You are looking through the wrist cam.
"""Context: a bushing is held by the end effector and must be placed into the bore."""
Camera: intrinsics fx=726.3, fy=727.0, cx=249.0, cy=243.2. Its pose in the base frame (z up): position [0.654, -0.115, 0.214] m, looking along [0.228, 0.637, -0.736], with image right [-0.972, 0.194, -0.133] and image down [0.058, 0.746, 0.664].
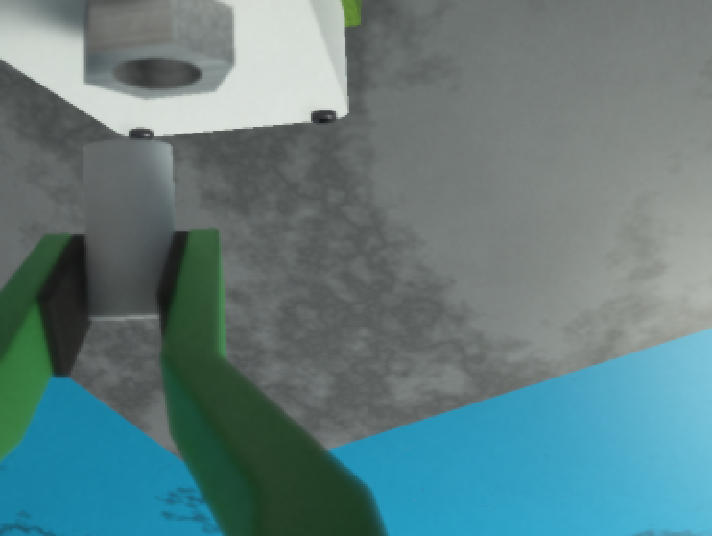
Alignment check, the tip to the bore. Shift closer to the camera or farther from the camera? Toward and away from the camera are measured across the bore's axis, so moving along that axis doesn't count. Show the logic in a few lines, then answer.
Tip at (127, 148), bore at (157, 74)
Gap along the axis ≈ 11.9 mm
Pushed straight in, it lands at (126, 67)
Its miss has a component of 6.2 px closer to the camera
Scale that way ≈ 2.43 px/mm
Offset = 6.2 / 2.43 = 2.6 mm
Answer: farther

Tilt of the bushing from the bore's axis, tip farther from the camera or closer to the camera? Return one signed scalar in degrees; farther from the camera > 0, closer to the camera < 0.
-4

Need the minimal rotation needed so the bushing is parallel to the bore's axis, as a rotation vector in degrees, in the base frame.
[4, 0, 0]

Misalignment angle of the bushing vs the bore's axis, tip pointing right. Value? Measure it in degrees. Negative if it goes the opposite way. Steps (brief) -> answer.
Tip at (127, 148)
20 mm back along its center line: (132, 288)
If it were straight, that would be at (129, 288)
The difference has a component of 3.2 px right
At about 7.21 px/mm, that's 3.2 / 7.21 = 0.4 mm
Its tail end leans asin(0.4 / 20) = 1° that way, so its tip points left
Answer: -1

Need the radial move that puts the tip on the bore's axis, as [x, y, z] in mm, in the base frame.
[-3.2, 3.0, -2.7]

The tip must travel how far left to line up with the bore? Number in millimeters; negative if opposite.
-4.4

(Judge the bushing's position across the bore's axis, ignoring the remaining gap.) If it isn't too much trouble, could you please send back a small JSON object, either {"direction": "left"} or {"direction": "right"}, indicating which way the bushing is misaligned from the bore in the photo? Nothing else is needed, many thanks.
{"direction": "left"}
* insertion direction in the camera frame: [-0.03, -0.99, 0.12]
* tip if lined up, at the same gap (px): (158, 152)
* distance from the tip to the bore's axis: 5.1 mm
